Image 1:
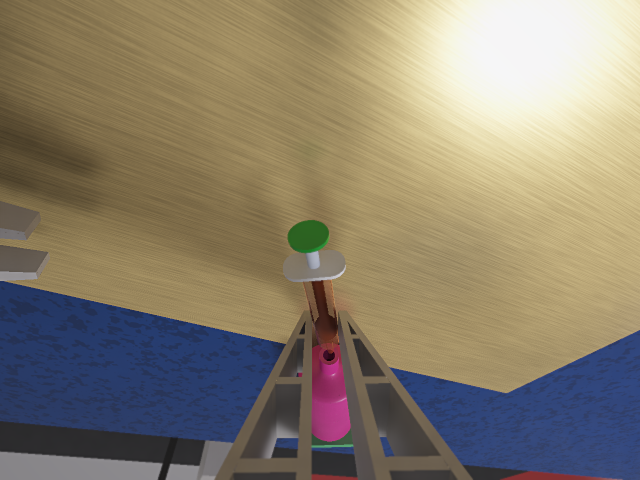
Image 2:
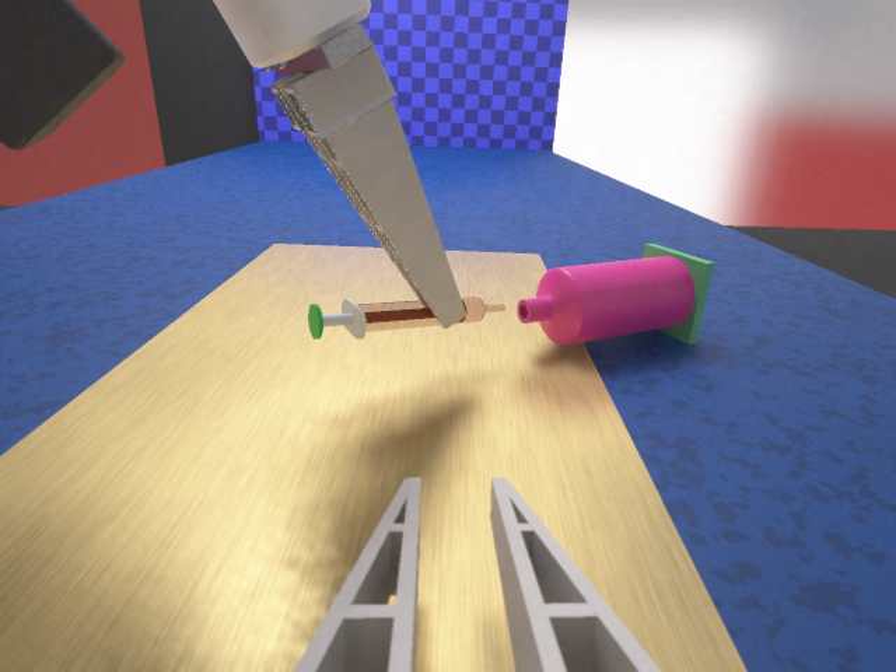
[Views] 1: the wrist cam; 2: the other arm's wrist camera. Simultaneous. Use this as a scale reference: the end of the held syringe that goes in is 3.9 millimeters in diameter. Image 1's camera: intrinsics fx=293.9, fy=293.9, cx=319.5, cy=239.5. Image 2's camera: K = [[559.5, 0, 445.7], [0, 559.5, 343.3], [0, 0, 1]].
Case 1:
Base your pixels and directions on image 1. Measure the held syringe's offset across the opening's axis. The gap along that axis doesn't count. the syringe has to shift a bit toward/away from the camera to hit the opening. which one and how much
away, 3 mm
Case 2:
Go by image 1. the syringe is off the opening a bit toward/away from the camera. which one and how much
toward, 3 mm
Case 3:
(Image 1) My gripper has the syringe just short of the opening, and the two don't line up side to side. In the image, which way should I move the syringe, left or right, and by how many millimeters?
Left, 1 mm
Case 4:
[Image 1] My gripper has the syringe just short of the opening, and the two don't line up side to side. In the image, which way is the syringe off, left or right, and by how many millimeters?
Right, 1 mm
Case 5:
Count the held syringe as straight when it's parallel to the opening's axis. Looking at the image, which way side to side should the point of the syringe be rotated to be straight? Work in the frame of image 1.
Left
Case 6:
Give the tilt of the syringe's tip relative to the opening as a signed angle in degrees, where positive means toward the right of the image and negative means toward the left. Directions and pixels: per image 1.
+5°
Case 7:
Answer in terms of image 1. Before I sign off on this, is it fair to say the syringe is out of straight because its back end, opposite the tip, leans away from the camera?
No
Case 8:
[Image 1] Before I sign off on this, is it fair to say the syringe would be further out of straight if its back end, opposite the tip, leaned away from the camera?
No
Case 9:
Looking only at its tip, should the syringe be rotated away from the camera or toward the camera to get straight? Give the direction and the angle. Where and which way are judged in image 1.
Toward the camera, 5°
